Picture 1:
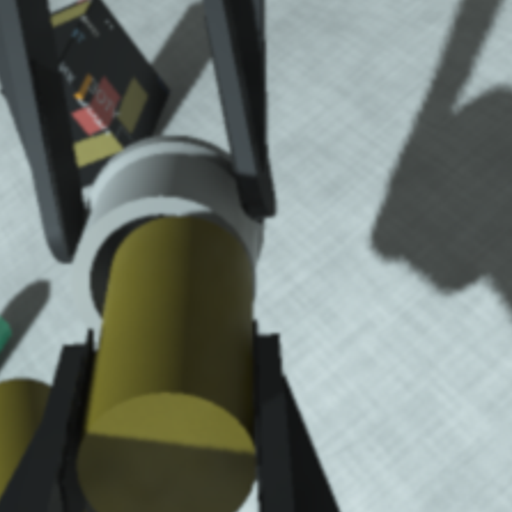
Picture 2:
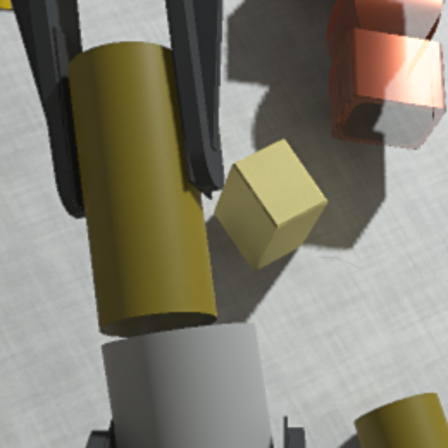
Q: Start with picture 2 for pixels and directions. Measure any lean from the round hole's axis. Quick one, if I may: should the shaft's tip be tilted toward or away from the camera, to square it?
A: Away
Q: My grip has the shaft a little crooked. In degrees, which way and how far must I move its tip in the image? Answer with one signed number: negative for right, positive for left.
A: -2°
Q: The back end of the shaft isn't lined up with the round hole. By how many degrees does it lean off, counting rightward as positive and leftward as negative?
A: +2°
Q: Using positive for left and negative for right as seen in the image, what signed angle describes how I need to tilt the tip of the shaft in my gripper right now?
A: -2°
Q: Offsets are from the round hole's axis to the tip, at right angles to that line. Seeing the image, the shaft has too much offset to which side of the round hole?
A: The left
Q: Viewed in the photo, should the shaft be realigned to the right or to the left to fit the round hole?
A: Right
